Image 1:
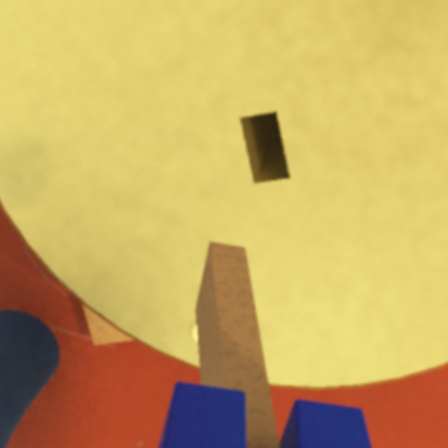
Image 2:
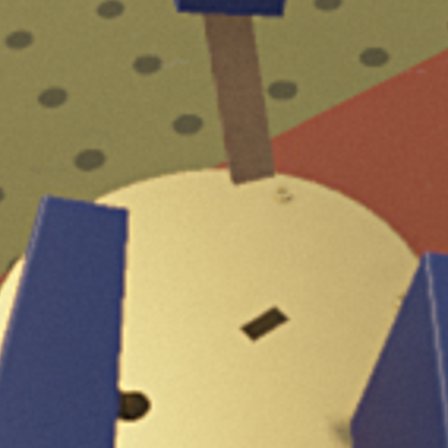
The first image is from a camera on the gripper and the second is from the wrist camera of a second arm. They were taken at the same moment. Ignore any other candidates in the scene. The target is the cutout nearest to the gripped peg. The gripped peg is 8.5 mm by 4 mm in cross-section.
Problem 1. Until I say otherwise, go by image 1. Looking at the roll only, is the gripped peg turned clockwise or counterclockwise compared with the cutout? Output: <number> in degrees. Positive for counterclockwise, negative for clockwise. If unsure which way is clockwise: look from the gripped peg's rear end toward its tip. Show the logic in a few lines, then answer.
Across its tip, its midline runs from (202, 275) to (237, 281)
Matched to the cutout, that would run from (202, 282) to (237, 274)
So it's rolled about 24° clockwise
Answer: -24
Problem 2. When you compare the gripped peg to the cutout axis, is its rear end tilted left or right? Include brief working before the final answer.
Tip at (219, 278)
20 mm back along its center line: (230, 366)
If it were straight, that would be at (189, 362)
The difference has a component of 40.4 px right
At about 10.18 px/mm, that's 40.4 / 10.18 = 4.0 mm
Its rear end leans asin(4.0 / 20) = 12° that way, so its tip points left
Answer: Right
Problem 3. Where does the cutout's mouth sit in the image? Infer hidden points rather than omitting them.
(264, 148)
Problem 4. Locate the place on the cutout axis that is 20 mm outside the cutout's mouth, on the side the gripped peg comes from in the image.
(245, 200)
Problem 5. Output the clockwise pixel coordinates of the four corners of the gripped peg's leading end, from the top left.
(209, 241), (245, 246), (229, 315), (194, 309)
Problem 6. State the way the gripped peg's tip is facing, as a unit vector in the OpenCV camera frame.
[-0.08, -0.50, 0.86]
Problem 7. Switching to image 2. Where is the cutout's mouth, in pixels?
(264, 323)
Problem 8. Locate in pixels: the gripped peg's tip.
(252, 176)
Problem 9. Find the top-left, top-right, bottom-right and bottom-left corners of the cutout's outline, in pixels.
(239, 327), (275, 305), (290, 319), (253, 342)
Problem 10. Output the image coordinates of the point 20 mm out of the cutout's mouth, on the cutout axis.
(258, 259)
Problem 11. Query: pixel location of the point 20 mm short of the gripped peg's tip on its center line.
(238, 87)
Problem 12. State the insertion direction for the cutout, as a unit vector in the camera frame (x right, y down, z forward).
[0.06, 0.70, 0.71]
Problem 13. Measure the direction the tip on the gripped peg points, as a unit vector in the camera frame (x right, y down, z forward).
[0.13, 0.82, 0.56]
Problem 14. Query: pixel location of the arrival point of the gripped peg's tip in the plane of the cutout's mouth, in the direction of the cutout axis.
(265, 322)
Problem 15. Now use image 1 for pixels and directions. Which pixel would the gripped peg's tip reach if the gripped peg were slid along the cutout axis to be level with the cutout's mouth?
(266, 151)
